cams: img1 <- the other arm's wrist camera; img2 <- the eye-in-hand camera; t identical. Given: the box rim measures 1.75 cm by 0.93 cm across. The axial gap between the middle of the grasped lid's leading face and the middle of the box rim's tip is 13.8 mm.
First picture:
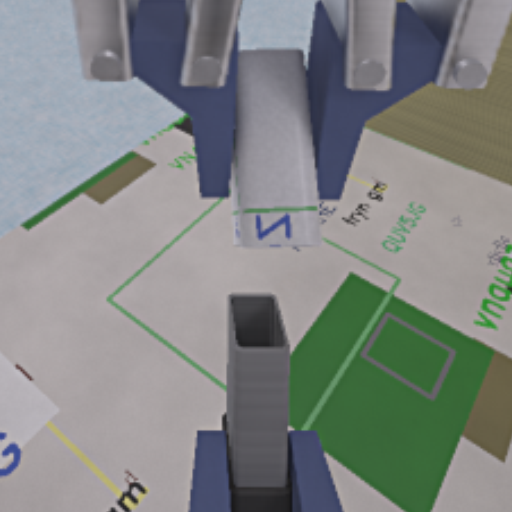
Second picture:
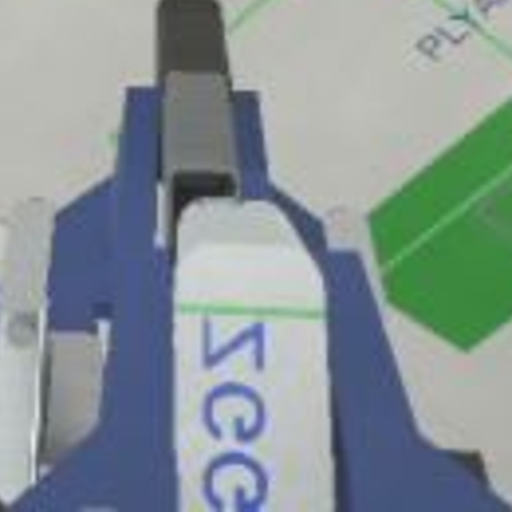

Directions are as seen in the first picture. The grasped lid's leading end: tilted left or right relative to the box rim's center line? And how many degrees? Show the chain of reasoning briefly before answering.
Leading end at (275, 245)
30 mm back along its center line: (262, 78)
If it were straight, that would be at (278, 76)
The difference has a component of 15.8 px left
At about 5.64 px/mm, that's 15.8 / 5.64 = 2.8 mm
Its tail end leans asin(2.8 / 30) = 5° that way, so its leading end points right
So: right, 5 deg
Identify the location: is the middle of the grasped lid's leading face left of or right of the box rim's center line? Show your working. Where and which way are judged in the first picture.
Leading end at (275, 245), box rim at (256, 320)
Gap along the axis ≈ 13.8 mm
Pushed straight on, it lands at (274, 320)
Its miss has a component of 17.4 px right
Scale that way ≈ 5.72 px/mm
Offset = 17.4 / 5.72 = 3.0 mm
So: right
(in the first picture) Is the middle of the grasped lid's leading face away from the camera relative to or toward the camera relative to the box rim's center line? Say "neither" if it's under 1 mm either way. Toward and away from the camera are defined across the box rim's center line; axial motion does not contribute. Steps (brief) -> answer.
The first picture: leading end at (275, 245), box rim at (256, 320)
The second picture: leading end at (235, 307), box rim at (202, 232)
Let g be the gap along the axis, d the offset away from the first picture's camera, and s the offset to the right in the first picture
s ≈ 3.0 mm
In the first picture it looks 12.0 mm out along the axis: 0.85 g + 0.53 d - 0.01 s = 12.0
In the second picture it looks 7.6 mm out along the axis: 0.53 g - 0.82 d + 0.19 s = 7.6
Solving: g = 13.9 mm, d = 0.4 mm
So: neither
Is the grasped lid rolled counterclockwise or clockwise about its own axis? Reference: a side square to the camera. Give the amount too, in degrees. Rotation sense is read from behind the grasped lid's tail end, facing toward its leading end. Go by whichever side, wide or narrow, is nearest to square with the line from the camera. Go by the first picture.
counterclockwise, 8 deg
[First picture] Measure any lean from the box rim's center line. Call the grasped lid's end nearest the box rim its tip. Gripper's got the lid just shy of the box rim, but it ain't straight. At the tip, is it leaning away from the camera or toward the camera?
Toward
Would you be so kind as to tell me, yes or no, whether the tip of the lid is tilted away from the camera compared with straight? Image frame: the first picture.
No
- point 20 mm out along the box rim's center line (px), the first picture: (258, 212)
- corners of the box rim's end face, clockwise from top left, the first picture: (227, 293), (275, 293), (291, 351), (234, 351)
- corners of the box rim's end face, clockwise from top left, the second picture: (167, 162), (240, 164), (237, 301), (165, 298)
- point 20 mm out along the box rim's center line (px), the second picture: (211, 347)
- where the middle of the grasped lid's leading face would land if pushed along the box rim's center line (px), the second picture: (226, 232)
